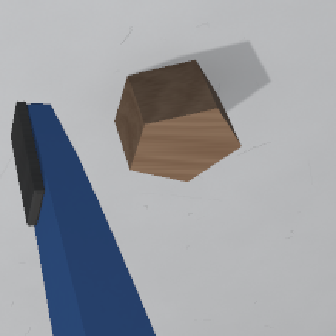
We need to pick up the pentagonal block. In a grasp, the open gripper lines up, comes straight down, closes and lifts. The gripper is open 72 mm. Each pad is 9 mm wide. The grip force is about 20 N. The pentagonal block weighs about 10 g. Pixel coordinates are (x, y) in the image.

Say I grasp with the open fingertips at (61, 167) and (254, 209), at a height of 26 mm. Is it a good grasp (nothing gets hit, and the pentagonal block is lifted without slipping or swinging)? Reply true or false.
false
